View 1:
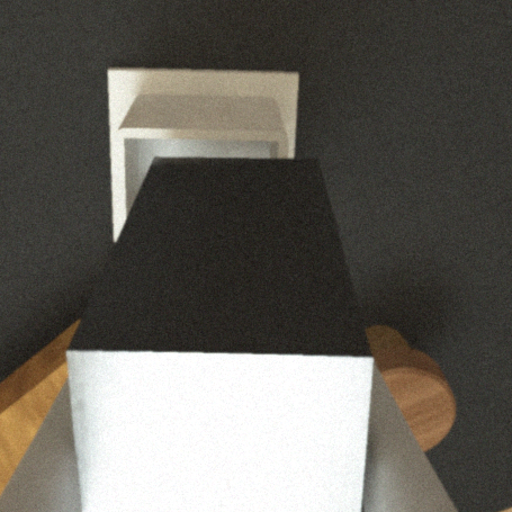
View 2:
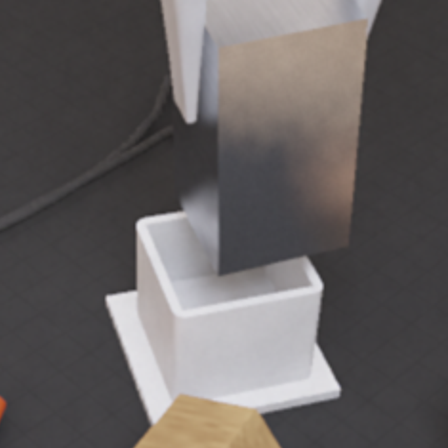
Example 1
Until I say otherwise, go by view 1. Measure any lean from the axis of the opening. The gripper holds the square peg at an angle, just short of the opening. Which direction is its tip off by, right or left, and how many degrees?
Right, 2 degrees

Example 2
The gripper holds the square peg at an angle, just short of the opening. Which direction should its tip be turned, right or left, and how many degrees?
Left, 2 degrees

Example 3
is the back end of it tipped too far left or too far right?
left

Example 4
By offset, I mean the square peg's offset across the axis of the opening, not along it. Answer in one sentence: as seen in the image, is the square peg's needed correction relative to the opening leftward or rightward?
Its needed correction is leftward.

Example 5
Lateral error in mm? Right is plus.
8.1 mm
